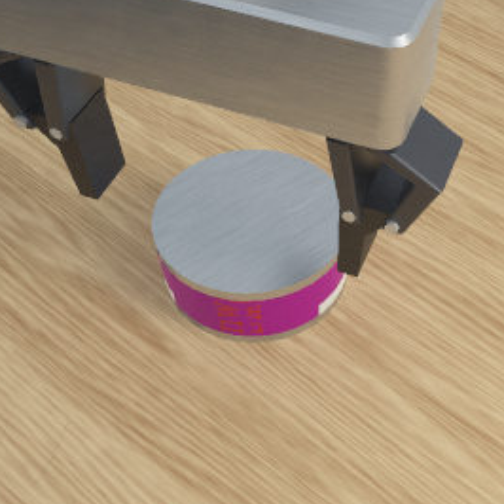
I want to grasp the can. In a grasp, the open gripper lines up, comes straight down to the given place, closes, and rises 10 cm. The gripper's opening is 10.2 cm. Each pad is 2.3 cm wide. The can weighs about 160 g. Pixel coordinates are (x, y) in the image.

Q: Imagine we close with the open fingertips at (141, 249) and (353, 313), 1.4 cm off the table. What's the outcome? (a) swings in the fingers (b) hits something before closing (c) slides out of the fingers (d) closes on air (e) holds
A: e
